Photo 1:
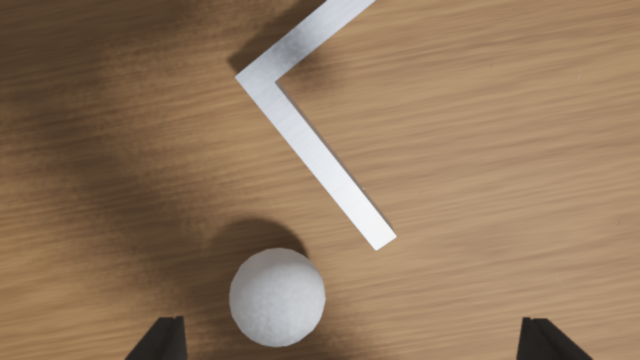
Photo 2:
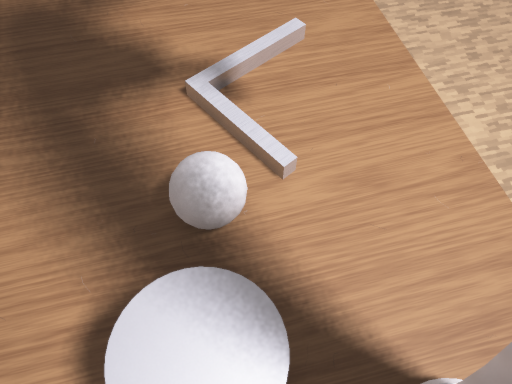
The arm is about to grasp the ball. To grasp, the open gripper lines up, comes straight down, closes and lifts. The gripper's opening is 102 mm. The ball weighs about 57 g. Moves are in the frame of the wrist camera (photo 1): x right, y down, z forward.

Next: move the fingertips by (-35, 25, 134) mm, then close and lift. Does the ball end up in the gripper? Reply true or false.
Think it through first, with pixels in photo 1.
Open fingertips: (192, 302) and (363, 303)
Their height above the table: 31 mm
Way in: clear.
The fingers overlap it by 26 mm from their tips.
Width at the pads: 55 mm
Once gripped, the pads press on it about 10° from head-on.
Weight: about 57 g
Center of mass: (277, 296), 3 mm horizontally from the middle of where it's gripped
The pads can hold that.
Answer: true
